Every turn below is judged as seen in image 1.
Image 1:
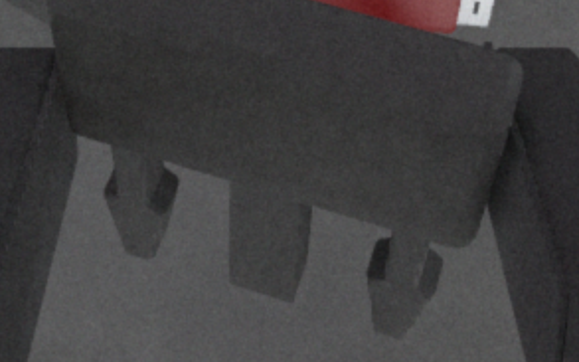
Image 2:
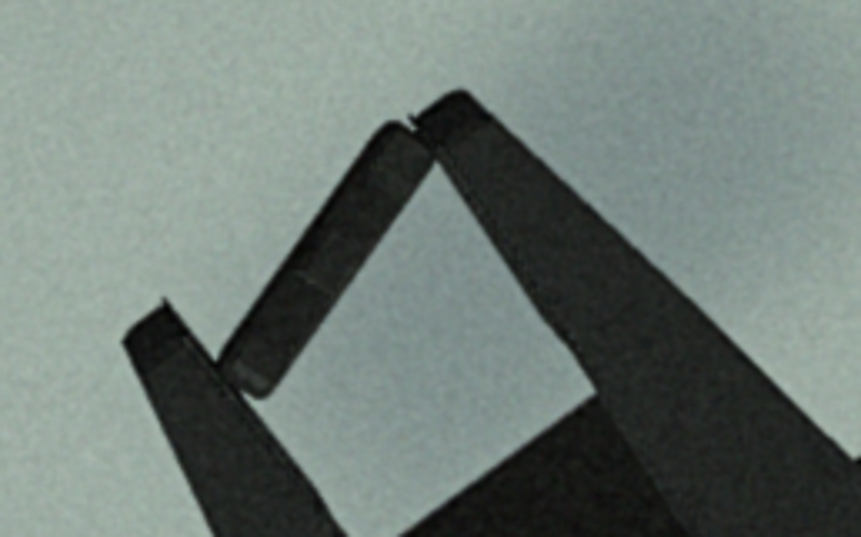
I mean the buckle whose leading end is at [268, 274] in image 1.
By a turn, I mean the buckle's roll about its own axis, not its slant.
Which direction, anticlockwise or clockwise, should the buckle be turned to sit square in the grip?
anticlockwise
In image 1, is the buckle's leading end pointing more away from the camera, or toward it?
away
